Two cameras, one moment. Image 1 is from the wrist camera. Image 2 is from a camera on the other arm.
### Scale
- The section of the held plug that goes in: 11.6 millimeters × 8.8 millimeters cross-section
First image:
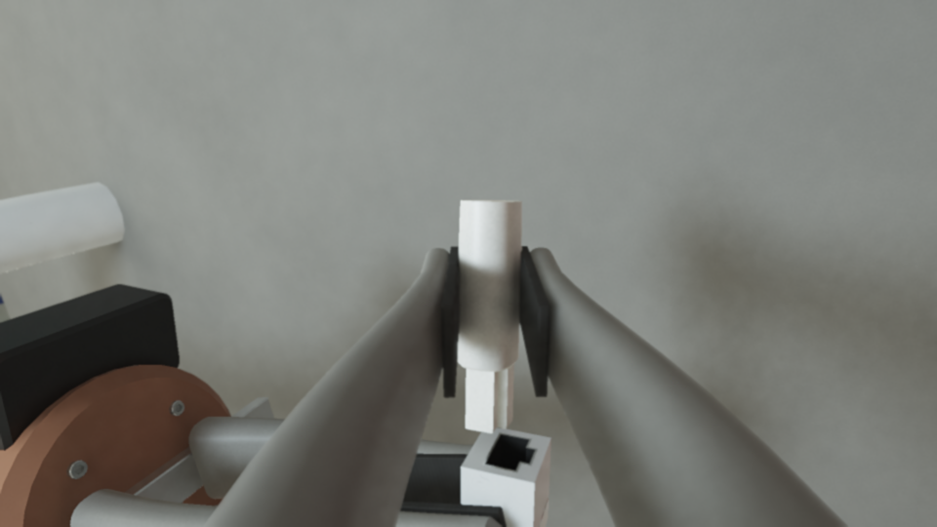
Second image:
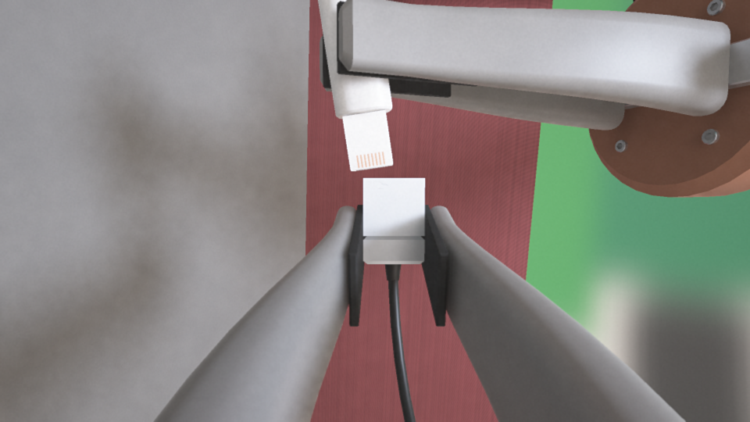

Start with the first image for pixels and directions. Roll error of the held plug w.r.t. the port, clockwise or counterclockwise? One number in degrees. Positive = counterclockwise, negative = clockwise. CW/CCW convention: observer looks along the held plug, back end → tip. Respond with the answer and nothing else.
-2
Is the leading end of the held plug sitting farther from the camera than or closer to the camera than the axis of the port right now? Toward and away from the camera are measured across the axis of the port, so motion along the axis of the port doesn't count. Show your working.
The first image: tip at (487, 421), port at (507, 451)
The second image: tip at (372, 168), port at (393, 178)
Let g be the gap along the axis, d the offset away from the first image's camera, and s the offset to the right in the first image
s ≈ -4.8 mm
In the first image it looks 6.6 mm out along the axis: 0.81 g + 0.58 d + 0.01 s = 6.6
In the second image it looks -5.7 mm across the axis (right is positive): -0.95 d - 0.32 s = -5.7
Solving: g = 2.8 mm, d = 7.6 mm
So: Farther
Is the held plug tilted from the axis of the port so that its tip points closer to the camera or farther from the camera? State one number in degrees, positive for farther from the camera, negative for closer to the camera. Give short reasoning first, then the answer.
If it were straight, the held plug would be seen about 57° from end-on
It's seen about 66° from end-on
Its back end leans 66 - 57 = 9° farther from the camera, so its tip points closer to the camera
So: -9
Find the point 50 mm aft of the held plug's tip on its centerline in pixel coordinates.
(491, 211)
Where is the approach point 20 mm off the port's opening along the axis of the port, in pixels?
(509, 372)
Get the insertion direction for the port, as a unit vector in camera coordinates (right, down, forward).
[0.00, 0.96, 0.29]
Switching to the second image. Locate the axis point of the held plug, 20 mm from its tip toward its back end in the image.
(361, 95)
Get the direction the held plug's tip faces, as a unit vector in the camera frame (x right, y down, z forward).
[0.15, 0.99, 0.09]
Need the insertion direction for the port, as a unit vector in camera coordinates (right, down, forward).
[0.00, 1.00, 0.06]
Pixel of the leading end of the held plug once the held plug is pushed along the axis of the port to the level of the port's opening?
(372, 178)
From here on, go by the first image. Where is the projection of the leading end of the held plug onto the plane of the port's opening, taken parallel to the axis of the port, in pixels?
(487, 431)
